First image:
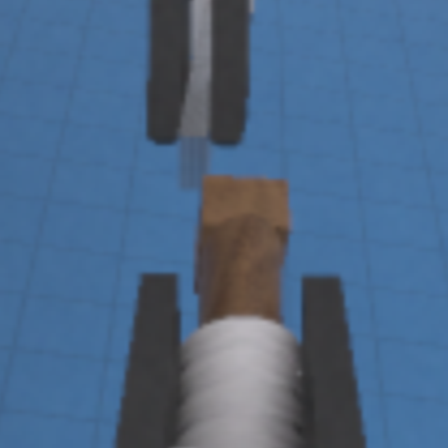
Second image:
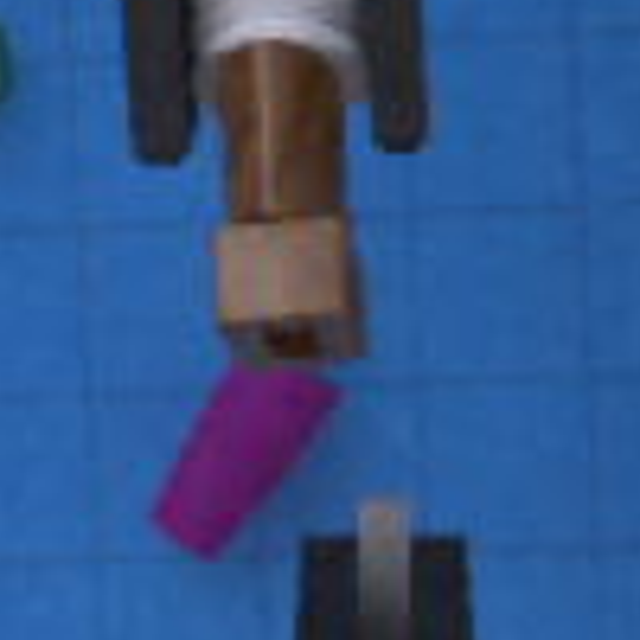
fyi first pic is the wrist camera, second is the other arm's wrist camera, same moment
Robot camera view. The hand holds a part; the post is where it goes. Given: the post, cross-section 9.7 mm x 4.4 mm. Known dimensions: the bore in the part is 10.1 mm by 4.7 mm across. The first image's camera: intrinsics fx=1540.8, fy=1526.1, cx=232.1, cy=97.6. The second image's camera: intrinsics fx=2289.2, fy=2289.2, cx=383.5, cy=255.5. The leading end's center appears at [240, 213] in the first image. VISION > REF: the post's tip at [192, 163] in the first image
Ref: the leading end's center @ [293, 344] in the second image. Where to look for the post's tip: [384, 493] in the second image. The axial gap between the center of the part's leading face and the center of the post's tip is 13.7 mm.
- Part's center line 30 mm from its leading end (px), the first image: [240, 392]
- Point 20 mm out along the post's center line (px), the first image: [180, 235]
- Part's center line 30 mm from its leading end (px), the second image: [278, 38]
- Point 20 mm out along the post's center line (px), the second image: [384, 274]
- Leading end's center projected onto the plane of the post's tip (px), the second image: [294, 494]
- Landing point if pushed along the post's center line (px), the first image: [246, 164]

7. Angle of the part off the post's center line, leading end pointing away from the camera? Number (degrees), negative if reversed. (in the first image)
-19

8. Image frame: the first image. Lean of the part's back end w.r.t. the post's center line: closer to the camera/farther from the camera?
Farther

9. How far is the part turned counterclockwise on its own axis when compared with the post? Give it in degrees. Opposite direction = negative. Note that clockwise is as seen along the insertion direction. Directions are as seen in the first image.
-5

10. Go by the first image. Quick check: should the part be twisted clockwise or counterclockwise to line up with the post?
counterclockwise

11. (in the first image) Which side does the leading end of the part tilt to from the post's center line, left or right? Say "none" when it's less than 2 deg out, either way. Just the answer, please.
Left

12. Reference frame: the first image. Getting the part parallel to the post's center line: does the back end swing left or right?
Left

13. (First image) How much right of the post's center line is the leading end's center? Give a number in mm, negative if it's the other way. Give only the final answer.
+8.1

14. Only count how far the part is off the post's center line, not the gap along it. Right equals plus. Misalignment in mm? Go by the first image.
8.1 mm

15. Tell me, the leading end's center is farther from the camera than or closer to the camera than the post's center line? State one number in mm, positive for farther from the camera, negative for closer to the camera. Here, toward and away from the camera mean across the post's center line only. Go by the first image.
-1.1
